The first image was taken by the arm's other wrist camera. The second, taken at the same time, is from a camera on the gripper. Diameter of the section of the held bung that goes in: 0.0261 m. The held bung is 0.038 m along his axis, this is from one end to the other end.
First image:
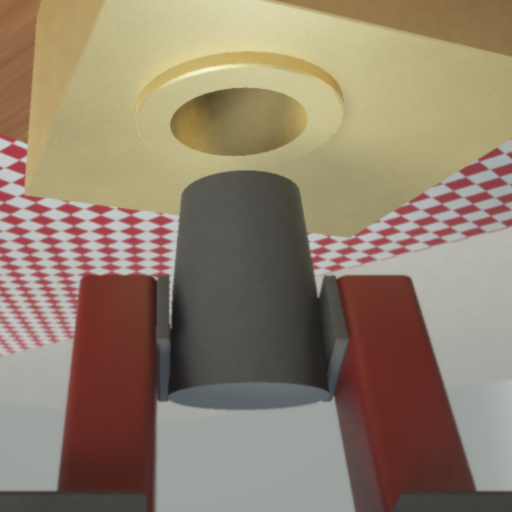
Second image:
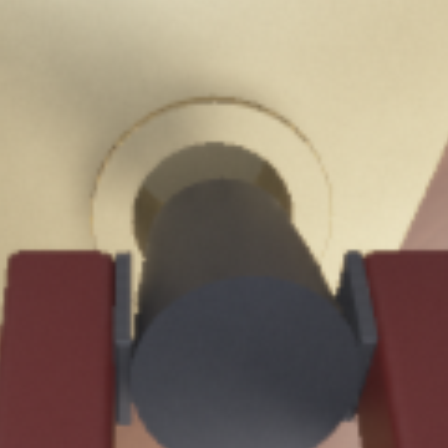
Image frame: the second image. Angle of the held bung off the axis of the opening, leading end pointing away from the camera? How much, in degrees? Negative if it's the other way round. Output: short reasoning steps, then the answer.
Leading end at (221, 247)
30 mm back along its center line: (240, 346)
If it were straight, that would be at (240, 342)
The difference has a component of 3.7 px further from the camera
At about 6.91 px/mm, that's 3.7 / 6.91 = 0.5 mm
Its tail end leans asin(0.5 / 30) = 1° that way, so its leading end points nearer to the camera
Answer: -1

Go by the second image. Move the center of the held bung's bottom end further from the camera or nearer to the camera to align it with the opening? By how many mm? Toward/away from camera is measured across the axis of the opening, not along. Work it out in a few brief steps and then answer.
The second image: leading end at (221, 247), opening at (212, 219)
The first image: leading end at (240, 197), opening at (238, 124)
Let g be the gap along the axis, d the offset away from the second image's camera, and s the offset to the right in the second image
s ≈ 0.4 mm
In the second image it looks 4.4 mm out along the axis: 0.38 g + 0.93 d = 4.4
In the first image it looks 13.7 mm out along the axis: 0.87 g - 0.49 d + 0.05 s = 13.7
Solving: g = 14.9 mm, d = -1.4 mm
Answer: further, 1.4 mm

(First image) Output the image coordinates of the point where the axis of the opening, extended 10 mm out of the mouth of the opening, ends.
(240, 170)

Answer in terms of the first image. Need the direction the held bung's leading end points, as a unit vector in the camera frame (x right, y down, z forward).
[0.00, -0.93, 0.36]

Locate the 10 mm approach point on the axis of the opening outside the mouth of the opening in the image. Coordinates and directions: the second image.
(217, 243)

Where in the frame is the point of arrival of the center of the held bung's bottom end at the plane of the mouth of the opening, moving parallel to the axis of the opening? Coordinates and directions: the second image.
(213, 212)

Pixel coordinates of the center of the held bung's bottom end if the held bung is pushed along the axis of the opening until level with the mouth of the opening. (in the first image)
(237, 128)

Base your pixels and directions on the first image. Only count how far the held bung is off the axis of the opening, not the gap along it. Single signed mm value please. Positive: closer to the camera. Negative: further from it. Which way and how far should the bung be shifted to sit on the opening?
1.3

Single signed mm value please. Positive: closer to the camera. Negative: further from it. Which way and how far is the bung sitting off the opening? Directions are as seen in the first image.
-1.3

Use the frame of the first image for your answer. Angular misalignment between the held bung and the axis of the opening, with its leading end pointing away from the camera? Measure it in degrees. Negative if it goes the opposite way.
1
